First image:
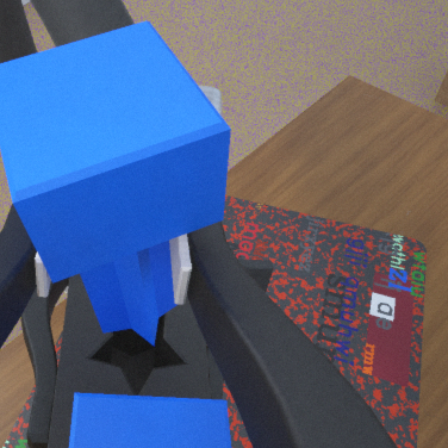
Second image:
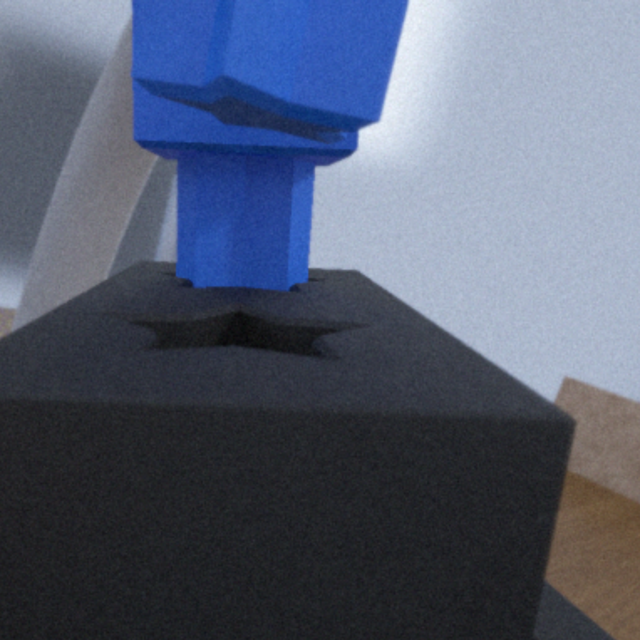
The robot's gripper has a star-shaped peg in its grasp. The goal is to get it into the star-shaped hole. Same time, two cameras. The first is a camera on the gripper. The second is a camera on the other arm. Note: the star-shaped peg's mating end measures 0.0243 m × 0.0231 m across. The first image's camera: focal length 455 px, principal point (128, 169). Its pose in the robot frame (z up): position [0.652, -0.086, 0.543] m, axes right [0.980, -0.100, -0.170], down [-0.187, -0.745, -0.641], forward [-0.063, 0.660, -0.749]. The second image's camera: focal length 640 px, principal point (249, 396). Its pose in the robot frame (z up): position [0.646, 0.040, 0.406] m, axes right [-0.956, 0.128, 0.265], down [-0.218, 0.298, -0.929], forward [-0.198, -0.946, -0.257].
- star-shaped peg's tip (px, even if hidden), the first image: (138, 307)
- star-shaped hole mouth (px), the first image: (138, 343)
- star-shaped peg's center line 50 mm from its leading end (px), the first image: (117, 208)
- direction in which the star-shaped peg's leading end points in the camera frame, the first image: [0.11, 0.65, 0.75]
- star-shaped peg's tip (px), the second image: (258, 119)
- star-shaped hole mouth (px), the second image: (235, 327)
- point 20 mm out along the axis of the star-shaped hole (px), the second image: (242, 136)
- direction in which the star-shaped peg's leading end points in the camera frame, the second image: [-0.20, 0.94, 0.27]
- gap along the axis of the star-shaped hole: 21.4 mm
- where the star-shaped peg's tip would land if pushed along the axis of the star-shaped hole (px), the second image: (248, 332)
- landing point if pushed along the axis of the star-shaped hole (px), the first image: (133, 335)
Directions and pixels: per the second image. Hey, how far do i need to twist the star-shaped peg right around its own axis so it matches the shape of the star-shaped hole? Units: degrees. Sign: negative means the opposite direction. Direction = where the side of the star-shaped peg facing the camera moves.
-21
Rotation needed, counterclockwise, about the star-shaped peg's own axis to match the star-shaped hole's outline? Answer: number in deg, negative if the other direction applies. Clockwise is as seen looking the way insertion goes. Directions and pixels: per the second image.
-21
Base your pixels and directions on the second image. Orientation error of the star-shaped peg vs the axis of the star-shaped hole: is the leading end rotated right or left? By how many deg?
left, 9°
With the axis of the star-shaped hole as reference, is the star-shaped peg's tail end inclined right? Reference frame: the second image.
yes
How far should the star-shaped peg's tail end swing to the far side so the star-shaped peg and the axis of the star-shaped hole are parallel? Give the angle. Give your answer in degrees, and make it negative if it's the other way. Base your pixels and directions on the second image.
-1
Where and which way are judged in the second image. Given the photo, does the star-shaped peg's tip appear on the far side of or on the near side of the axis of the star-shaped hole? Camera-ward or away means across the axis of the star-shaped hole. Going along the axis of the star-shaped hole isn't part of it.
near side
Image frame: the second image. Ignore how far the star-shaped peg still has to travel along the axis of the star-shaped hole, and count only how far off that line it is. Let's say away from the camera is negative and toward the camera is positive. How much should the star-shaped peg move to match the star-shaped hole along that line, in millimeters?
-2.7 mm
